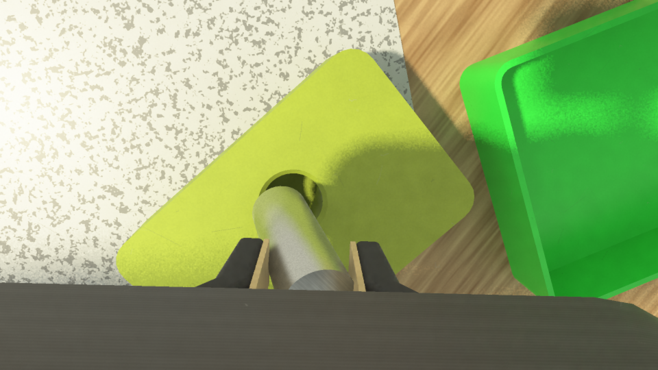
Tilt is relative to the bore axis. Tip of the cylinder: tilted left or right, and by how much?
Left by 10°

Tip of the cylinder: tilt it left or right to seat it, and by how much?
Right by 10°

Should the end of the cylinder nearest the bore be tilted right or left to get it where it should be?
right

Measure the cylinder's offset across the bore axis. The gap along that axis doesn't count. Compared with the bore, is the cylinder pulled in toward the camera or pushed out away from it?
Pushed out

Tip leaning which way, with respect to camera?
Toward the camera.

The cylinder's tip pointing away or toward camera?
toward

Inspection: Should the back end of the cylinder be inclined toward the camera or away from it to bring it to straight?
The back end should be inclined 10° toward the camera.

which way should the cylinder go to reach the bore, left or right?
right

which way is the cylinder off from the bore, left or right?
left
